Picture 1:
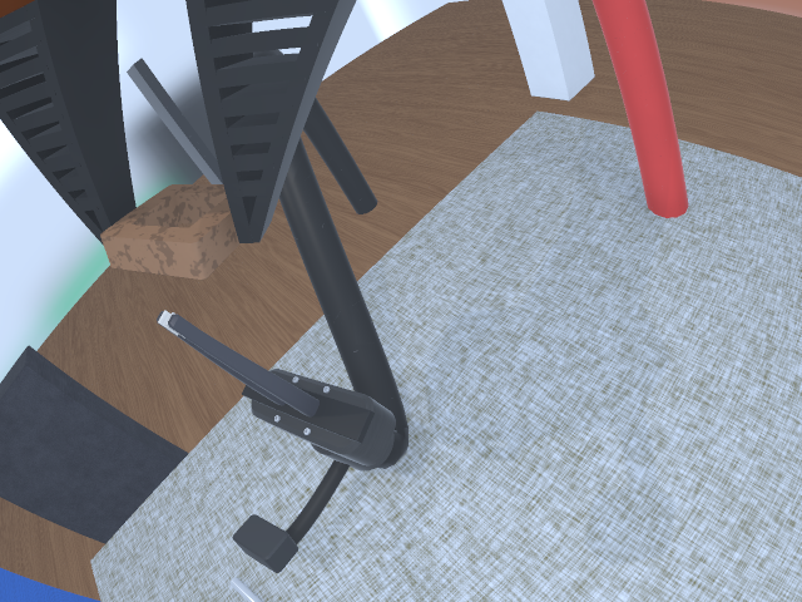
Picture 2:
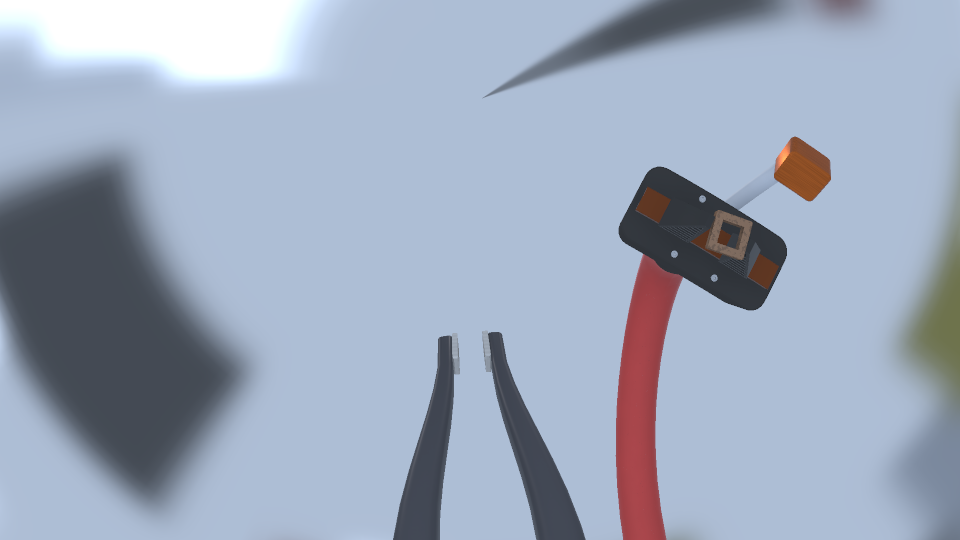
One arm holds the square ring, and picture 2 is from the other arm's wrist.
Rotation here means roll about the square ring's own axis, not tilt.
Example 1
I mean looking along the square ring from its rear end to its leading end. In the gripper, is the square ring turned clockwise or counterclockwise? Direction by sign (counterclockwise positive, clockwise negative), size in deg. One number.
-12

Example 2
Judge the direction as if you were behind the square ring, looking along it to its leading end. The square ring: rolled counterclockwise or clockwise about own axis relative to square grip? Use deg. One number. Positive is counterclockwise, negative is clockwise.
-12

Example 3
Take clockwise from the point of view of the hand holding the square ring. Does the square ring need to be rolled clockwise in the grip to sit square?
no
